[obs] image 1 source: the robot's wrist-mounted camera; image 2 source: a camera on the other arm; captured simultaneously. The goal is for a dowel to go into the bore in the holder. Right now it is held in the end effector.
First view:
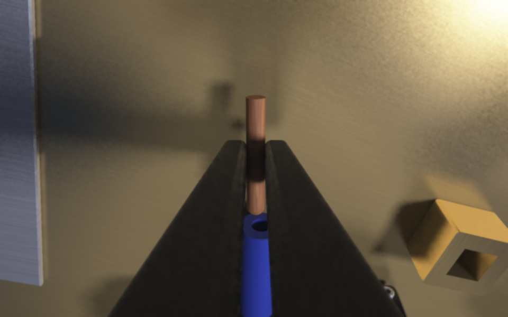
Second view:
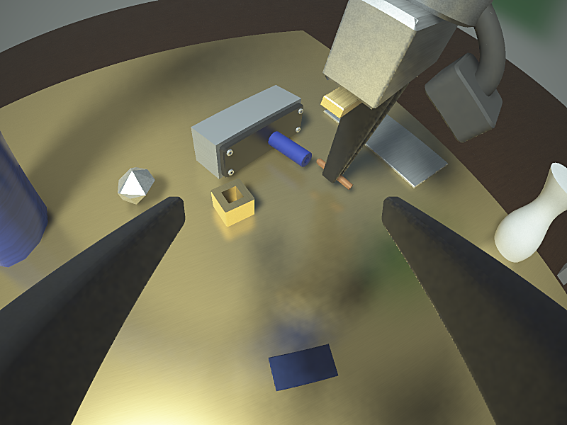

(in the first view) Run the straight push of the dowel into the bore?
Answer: Not yet. Swing the dowel's back end 2.7 degrees right and 9.6 degrees to the near side, pivoting on its tip. Shift the dowel 1.9 mm right and 5.2 mm to the far side. Then push it straight in.
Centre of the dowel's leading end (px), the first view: (255, 213)
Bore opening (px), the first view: (261, 225)
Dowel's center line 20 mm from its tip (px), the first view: (255, 152)
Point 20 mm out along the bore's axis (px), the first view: (264, 174)
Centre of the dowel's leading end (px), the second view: (317, 159)
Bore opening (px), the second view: (306, 159)
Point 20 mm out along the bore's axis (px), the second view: (325, 172)
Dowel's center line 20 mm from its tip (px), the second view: (335, 174)
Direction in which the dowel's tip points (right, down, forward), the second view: [-0.74, -0.65, 0.21]
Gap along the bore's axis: 8.7 mm
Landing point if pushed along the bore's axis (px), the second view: (309, 154)
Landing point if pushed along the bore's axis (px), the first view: (254, 235)
